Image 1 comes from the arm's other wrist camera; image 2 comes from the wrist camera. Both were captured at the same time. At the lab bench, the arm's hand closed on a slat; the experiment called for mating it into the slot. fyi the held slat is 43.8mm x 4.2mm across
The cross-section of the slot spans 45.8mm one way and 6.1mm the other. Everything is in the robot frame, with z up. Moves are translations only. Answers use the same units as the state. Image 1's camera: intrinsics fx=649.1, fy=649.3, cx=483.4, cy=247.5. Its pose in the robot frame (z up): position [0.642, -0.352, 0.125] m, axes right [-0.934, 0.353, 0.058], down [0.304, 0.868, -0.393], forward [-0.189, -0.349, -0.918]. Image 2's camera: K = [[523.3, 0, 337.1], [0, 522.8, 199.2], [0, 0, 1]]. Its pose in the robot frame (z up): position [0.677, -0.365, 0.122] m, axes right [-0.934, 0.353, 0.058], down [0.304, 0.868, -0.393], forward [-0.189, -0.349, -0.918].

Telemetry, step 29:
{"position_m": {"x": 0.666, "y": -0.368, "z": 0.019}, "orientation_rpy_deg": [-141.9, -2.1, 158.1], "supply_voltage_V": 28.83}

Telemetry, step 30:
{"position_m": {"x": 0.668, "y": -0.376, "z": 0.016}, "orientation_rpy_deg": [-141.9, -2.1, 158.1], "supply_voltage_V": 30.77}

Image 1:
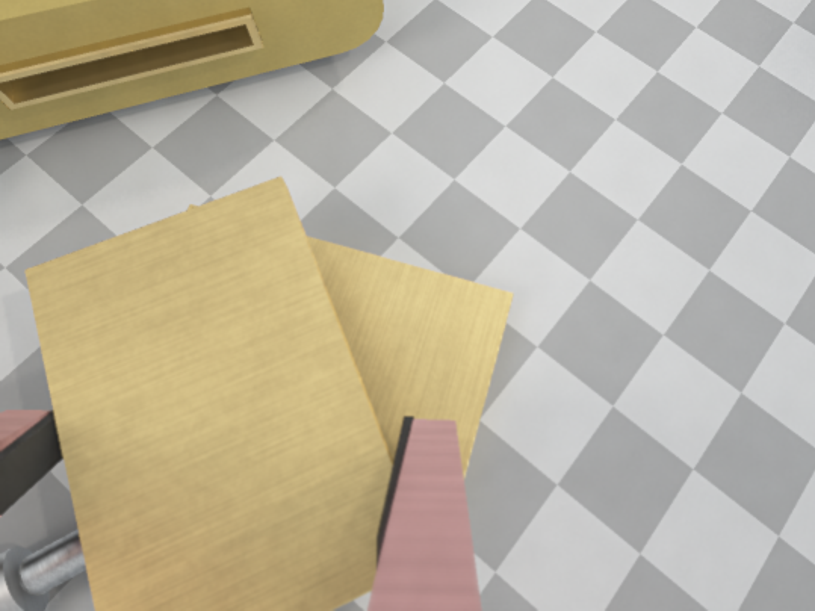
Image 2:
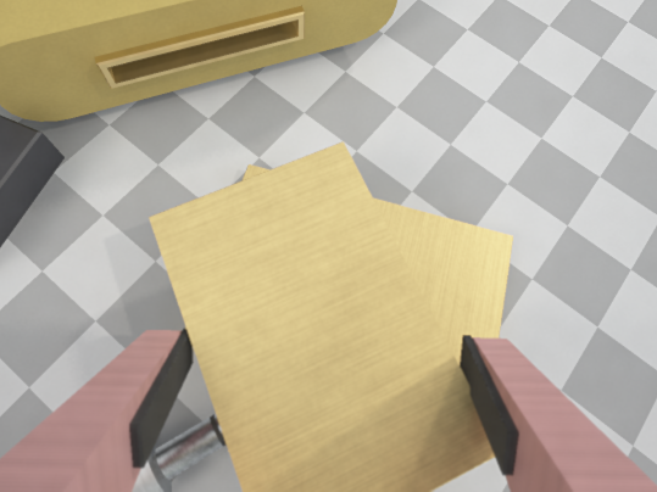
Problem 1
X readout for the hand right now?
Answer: 0.668
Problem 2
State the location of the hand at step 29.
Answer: {"x": 0.666, "y": -0.368, "z": 0.019}
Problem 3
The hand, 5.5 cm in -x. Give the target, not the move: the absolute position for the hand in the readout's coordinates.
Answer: {"x": 0.613, "y": -0.376, "z": 0.016}
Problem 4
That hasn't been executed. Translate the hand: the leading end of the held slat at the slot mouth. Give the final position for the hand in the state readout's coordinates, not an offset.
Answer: {"x": 0.667, "y": -0.412, "z": 0.016}
